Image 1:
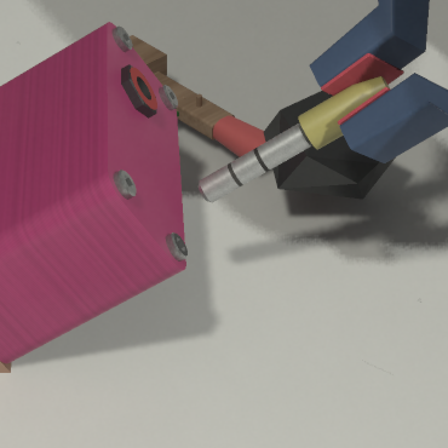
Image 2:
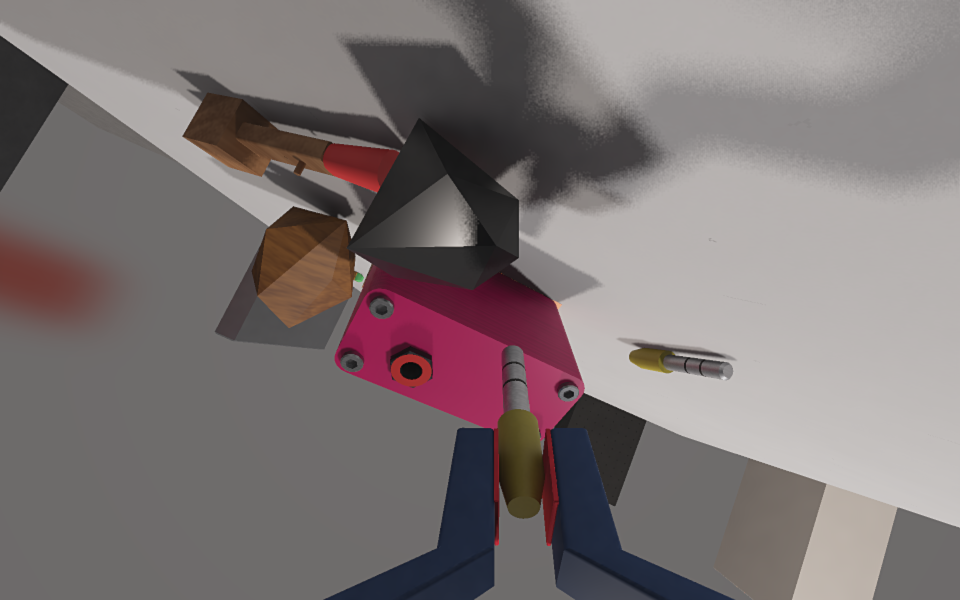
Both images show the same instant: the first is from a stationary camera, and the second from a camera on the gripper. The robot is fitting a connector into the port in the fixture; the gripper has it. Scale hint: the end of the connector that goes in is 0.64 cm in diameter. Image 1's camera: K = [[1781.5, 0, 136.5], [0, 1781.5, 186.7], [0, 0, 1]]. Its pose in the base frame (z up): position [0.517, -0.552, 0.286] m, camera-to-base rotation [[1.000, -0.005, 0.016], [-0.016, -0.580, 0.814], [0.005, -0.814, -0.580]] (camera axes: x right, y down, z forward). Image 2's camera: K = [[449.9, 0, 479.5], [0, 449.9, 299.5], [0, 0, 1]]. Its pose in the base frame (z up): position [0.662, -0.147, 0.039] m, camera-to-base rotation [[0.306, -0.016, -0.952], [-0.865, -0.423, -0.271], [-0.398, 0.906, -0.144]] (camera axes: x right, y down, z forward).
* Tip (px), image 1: (202, 193)
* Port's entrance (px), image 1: (143, 88)
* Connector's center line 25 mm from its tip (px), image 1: (290, 143)
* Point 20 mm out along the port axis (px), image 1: (211, 49)
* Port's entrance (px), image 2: (411, 370)
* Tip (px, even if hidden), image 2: (512, 352)
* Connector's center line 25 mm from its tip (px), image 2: (516, 410)
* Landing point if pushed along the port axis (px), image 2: (511, 347)
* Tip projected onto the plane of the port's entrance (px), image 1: (194, 197)

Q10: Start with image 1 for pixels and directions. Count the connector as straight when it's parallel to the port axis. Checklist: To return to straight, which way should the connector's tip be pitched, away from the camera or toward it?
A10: The tip should be pitched 4.2° away from the camera.

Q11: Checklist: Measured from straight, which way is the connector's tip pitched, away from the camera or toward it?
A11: The tip is pitched 4.2° toward the camera.

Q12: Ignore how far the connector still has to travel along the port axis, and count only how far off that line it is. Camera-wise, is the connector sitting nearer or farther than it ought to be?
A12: nearer

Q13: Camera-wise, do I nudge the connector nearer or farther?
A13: farther

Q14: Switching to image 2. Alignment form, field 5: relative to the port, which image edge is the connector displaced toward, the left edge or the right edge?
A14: Right edge

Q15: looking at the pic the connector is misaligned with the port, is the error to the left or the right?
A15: to the right

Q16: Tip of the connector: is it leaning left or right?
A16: Right.

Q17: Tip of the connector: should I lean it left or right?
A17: Left.

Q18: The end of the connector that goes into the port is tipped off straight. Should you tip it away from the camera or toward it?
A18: toward

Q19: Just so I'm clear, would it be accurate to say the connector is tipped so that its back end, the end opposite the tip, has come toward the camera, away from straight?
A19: Yes
